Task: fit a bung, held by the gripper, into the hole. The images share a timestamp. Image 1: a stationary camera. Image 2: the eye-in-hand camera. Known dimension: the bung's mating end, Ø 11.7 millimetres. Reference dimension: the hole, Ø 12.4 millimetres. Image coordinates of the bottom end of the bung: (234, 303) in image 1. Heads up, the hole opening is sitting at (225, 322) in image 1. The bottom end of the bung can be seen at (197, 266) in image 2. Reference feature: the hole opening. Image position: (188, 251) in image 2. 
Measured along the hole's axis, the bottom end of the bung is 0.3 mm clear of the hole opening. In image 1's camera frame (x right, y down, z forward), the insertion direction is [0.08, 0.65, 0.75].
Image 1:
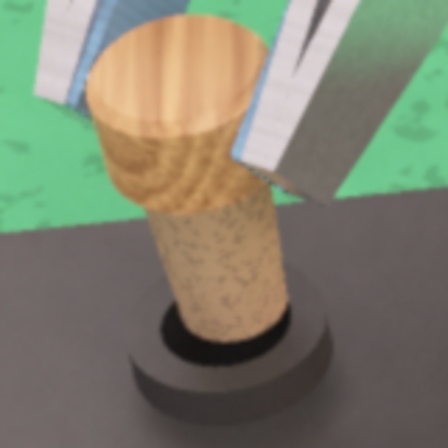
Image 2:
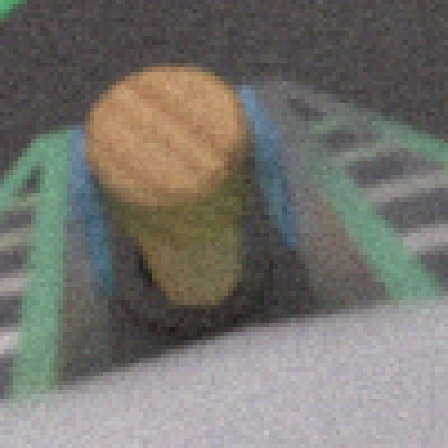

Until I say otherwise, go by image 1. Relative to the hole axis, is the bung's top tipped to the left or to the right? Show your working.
Tip at (234, 303)
20 mm back along its center line: (193, 136)
If it were straight, that would be at (199, 131)
The difference has a component of 6.5 px to the left
At about 11.37 px/mm, that's 6.5 / 11.37 = 0.6 mm
Its top leans asin(0.6 / 20) = 2° that way, so its tip points to the right
Final answer: left
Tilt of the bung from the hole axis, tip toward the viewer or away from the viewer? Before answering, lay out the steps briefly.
If it were straight, the bung would be seen about 50° from end-on
It's seen about 48° from end-on
Its top leans 50 - 48 = 2° toward the viewer, so its tip points away from the viewer
Final answer: away
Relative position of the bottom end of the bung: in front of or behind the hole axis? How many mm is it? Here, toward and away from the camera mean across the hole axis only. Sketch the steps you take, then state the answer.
Image 1: tip at (234, 303), hole at (225, 322)
Image 2: tip at (197, 266), hole at (188, 251)
Let g be the gap along the axis, d the offset away from image 1's camera, and s the offset to the right in image 1
s ≈ 1.1 mm
In image 1 it looks 1.5 mm out along the axis: 0.76 g + 0.65 d = 1.5
In image 2 it looks -1.8 mm out along the axis: 0.47 g - 0.66 d - 0.59 s = -1.8
Solving: g = 0.3 mm, d = 2.0 mm
Final answer: 2.0 mm behind
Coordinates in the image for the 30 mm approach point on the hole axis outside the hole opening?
(171, 56)
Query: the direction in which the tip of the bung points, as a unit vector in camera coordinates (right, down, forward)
[0.10, 0.63, 0.77]
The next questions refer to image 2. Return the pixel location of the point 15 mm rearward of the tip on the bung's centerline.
(180, 197)
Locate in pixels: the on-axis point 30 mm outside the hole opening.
(152, 109)
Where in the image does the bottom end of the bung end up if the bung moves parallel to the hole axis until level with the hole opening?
(197, 267)
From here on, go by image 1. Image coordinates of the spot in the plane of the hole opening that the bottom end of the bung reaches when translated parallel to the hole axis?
(234, 306)
